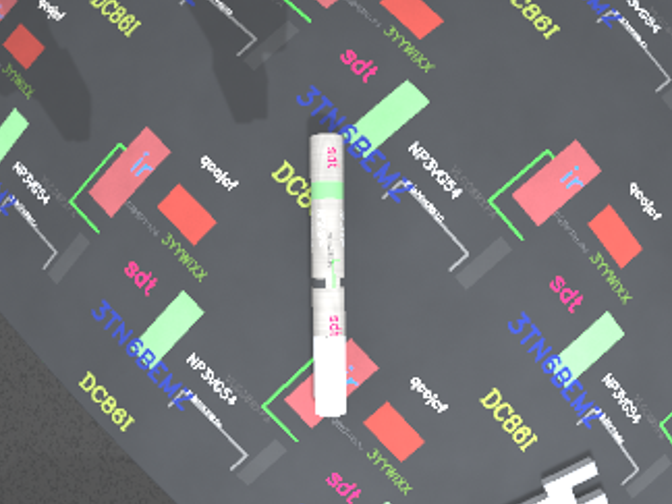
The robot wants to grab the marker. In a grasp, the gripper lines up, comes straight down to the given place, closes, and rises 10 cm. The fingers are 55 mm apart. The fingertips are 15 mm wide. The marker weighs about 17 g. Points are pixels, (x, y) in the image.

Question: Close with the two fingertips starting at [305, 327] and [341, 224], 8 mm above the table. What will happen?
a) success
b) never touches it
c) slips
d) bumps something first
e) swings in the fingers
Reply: d
